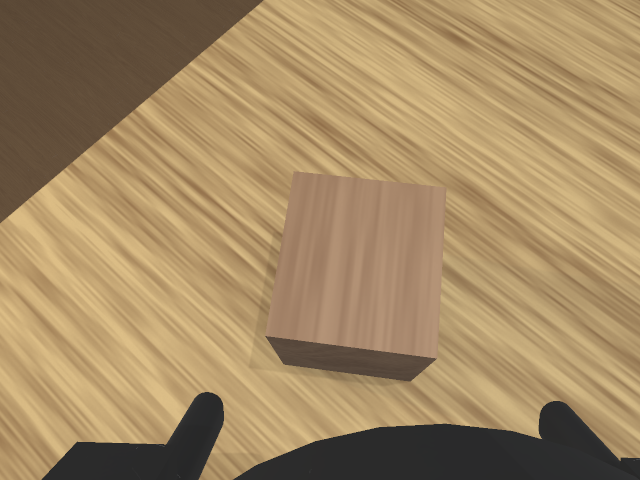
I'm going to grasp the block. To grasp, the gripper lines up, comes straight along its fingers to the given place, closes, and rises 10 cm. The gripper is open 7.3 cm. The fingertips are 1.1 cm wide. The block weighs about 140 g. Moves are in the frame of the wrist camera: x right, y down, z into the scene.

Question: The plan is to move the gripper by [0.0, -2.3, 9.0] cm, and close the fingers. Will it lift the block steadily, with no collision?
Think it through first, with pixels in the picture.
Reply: Open fingertips: [266, 283] and [445, 286]
Their height above the table: 3.4 cm
Way in: clear.
The fingers overlap it by 4.0 cm from their tips.
Width at the pads: 5.9 cm
Once gripped, the pads press on it about 5° from head-on.
Weight: about 140 g
Center of mass: [356, 285]
The pads can hold that.
Answer: Yes

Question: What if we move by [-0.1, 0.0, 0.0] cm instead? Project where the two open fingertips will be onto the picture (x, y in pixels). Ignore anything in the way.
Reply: [222, 410] and [532, 418]

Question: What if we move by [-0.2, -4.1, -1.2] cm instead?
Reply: [205, 237] and [550, 242]

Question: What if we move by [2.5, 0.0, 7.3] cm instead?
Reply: [325, 347] and [521, 351]

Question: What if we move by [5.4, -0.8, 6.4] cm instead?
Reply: [407, 329] and [613, 333]

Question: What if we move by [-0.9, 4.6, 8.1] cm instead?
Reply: [240, 460] and [426, 465]

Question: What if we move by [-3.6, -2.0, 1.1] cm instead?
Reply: [96, 320] and [377, 325]
